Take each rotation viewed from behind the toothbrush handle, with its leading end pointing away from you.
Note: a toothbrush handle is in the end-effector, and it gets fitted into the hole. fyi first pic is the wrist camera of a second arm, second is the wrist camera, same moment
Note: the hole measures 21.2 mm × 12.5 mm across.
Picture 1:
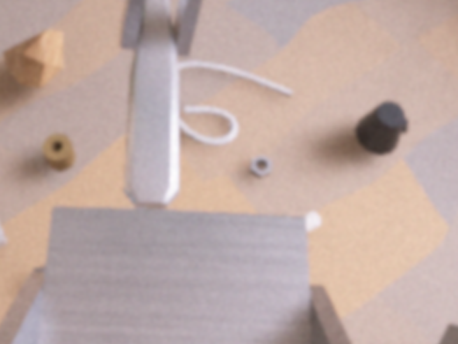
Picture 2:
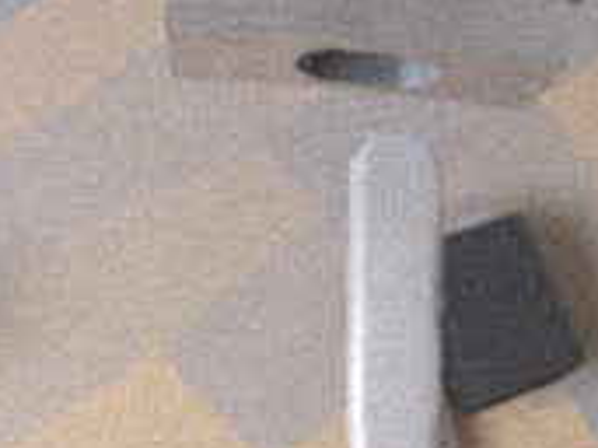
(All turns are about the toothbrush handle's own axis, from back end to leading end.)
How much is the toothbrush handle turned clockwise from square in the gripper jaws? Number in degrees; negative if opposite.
+10
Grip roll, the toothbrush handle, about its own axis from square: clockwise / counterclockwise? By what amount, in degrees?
10 deg clockwise
